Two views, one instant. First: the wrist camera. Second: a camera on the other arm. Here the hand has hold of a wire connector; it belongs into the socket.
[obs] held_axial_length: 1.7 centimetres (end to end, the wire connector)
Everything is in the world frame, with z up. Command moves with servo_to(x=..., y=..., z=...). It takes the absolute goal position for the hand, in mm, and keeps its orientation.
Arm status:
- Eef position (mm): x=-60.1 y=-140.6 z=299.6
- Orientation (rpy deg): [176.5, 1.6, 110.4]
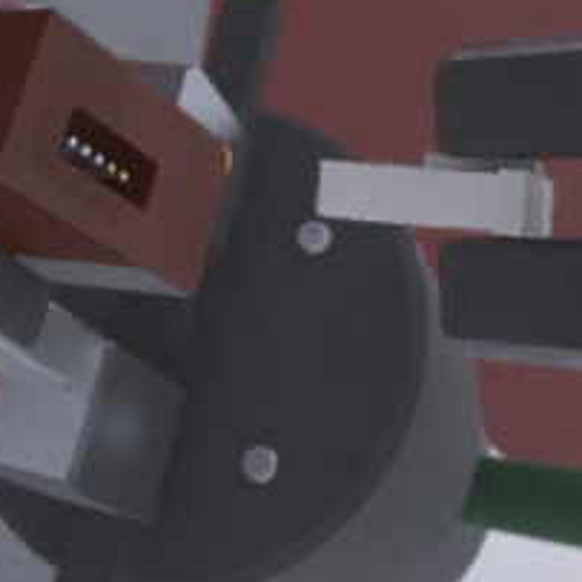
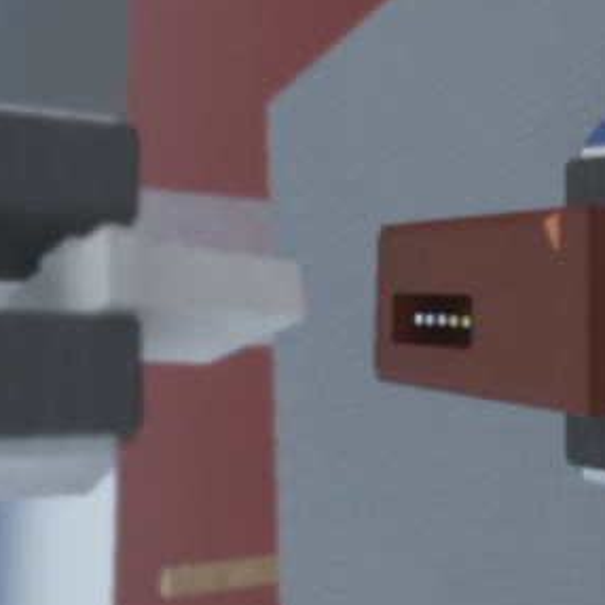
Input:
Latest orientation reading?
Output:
[176.5, 1.6, 110.4]
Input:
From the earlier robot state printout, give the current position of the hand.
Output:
x=-60.1 y=-140.6 z=299.6
